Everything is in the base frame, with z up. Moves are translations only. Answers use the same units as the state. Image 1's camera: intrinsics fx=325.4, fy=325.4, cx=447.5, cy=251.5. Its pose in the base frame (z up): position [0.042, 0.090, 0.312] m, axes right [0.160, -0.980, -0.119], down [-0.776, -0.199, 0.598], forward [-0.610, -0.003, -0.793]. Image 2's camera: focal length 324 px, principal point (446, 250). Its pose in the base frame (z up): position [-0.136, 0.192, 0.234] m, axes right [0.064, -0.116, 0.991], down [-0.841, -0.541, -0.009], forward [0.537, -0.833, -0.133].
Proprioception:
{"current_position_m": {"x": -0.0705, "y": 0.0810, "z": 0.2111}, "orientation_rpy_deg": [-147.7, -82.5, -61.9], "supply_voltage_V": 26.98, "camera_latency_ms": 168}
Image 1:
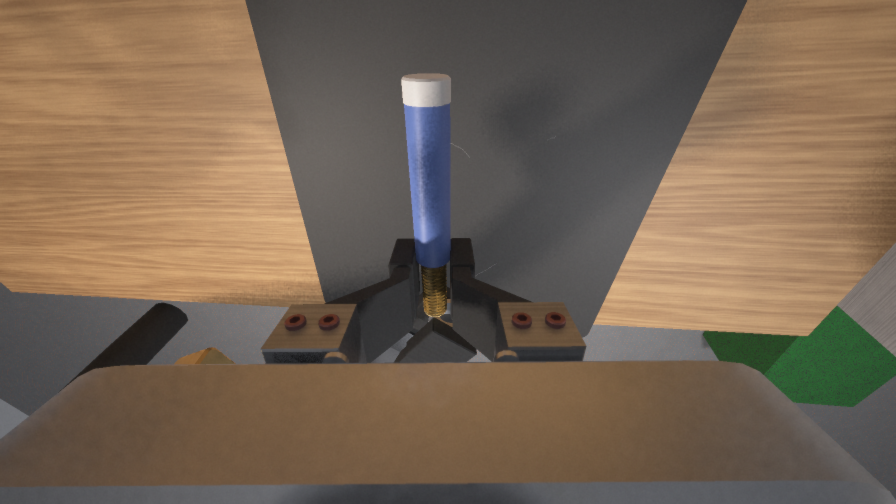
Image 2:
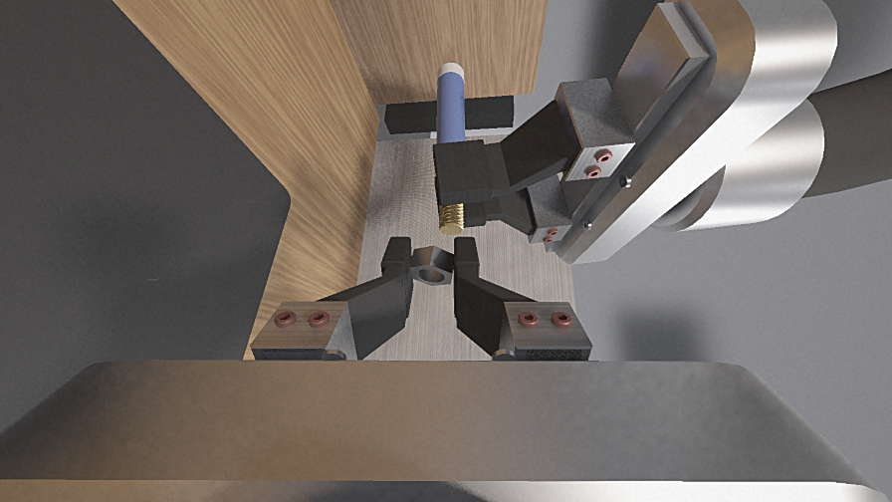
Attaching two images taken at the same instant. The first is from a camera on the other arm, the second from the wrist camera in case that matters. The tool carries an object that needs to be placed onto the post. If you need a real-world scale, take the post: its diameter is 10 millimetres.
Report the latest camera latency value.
168 ms
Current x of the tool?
-0.0705
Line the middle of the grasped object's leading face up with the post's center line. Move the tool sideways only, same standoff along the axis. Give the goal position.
{"x": -0.0711, "y": 0.0863, "z": 0.2185}
